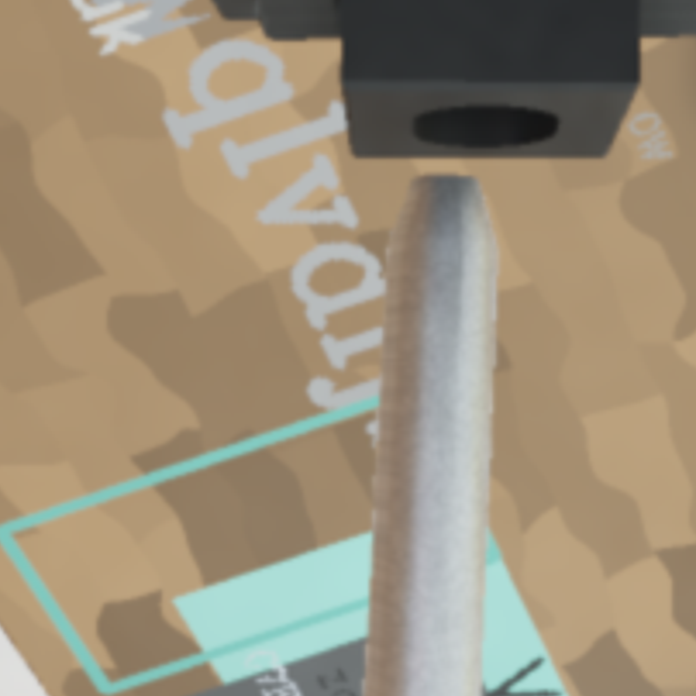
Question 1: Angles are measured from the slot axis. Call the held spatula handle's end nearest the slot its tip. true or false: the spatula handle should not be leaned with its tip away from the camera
false
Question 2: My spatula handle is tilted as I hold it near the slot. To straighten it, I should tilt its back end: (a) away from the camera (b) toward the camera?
b
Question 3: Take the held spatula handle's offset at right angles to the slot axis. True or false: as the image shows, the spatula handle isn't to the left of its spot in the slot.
False
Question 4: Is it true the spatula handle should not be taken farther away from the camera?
Yes
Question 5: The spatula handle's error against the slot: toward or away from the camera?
Away
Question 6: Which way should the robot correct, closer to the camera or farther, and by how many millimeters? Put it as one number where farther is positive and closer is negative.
-1 mm
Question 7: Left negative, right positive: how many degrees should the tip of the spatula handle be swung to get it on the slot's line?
-2°
